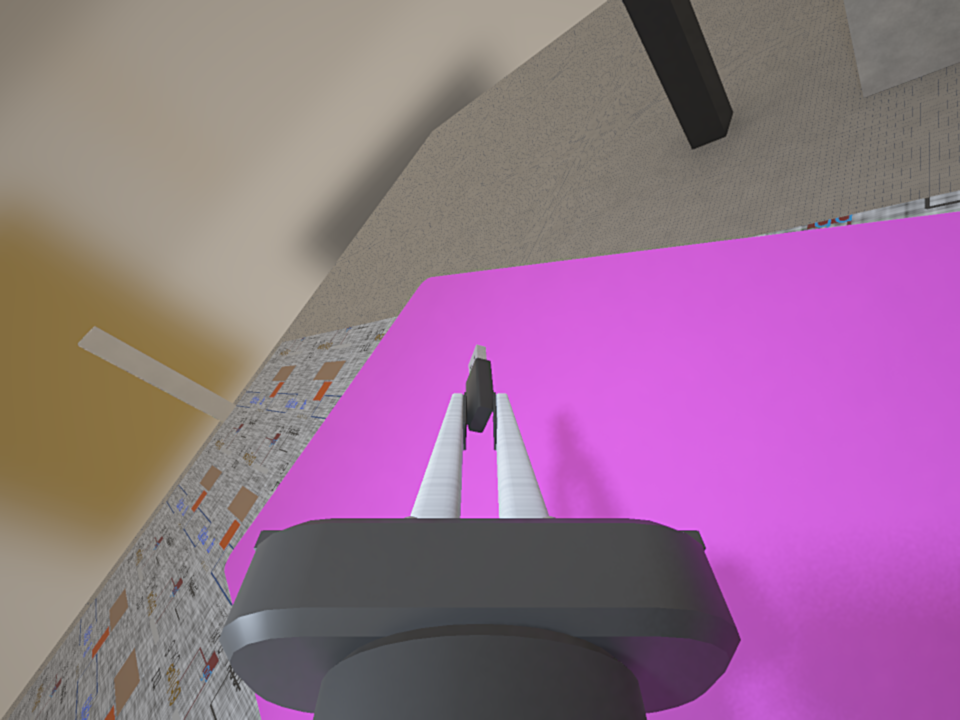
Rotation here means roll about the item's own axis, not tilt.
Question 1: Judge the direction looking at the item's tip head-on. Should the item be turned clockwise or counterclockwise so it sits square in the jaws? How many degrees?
Clockwise, 18°
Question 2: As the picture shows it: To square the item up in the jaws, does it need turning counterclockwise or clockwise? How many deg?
Counterclockwise, 18°
